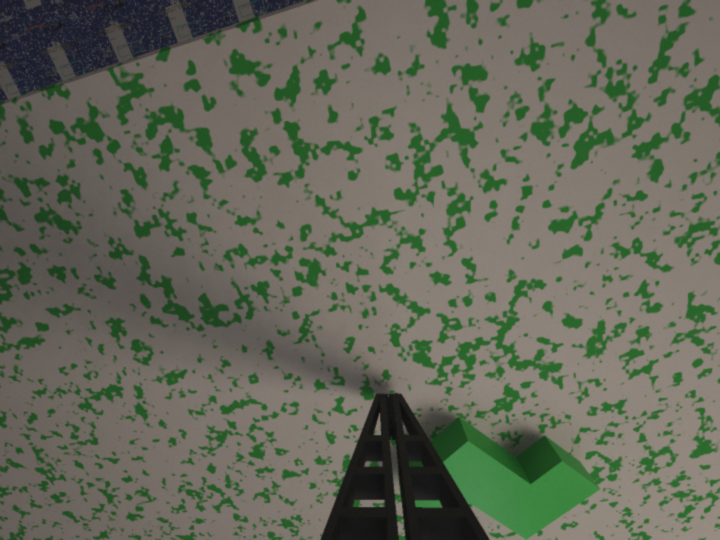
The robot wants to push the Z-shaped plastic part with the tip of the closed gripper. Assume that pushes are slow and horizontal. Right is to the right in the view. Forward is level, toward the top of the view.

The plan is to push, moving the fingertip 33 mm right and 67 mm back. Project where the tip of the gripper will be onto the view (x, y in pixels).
(445, 500)

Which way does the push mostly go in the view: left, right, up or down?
down

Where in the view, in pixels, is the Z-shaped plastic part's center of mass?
(493, 479)

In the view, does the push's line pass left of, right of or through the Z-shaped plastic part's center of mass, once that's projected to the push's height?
Left of it

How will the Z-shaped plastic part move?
It slides, and turns counterclockwise by about 40° (seen from above).
